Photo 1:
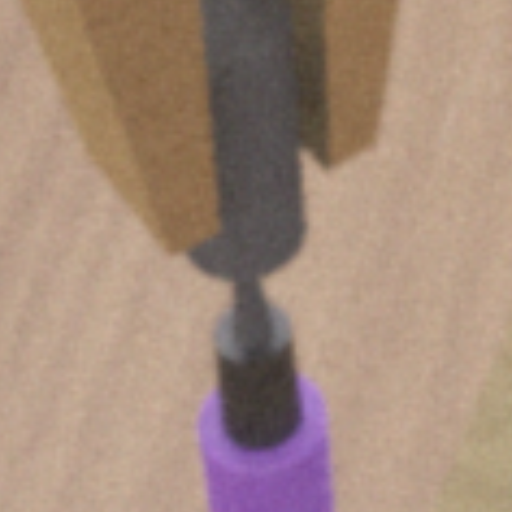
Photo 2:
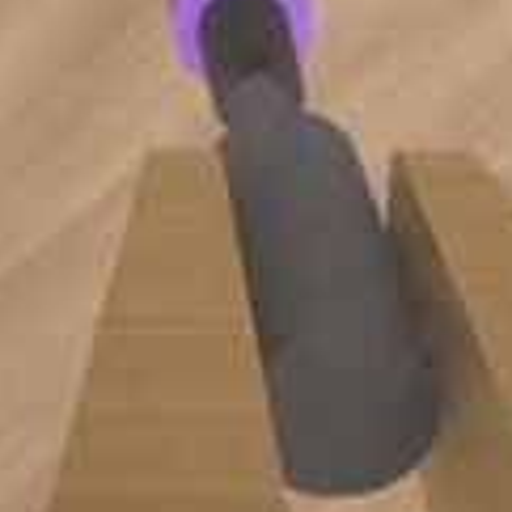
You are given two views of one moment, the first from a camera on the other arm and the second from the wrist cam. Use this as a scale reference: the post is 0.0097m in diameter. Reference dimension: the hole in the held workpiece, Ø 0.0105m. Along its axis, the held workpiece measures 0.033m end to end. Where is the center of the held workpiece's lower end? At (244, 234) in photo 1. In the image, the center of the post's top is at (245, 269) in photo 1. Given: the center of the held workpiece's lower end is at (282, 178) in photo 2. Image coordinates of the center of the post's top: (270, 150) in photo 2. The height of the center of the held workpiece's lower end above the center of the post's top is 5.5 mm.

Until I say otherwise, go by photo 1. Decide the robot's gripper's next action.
It's lined up and straight, so guide it straight on.
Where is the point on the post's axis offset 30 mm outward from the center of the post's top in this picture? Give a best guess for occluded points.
(224, 80)
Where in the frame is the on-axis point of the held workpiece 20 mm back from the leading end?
(231, 107)
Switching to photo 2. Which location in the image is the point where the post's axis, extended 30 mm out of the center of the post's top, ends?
(315, 343)
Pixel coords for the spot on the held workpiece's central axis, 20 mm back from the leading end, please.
(314, 307)
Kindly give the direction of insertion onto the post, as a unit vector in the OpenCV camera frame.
[0.00, -0.39, 0.92]
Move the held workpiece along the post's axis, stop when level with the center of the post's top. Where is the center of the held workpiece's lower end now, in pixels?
(275, 148)
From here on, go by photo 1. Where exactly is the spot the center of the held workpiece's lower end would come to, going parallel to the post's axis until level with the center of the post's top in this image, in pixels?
(247, 266)
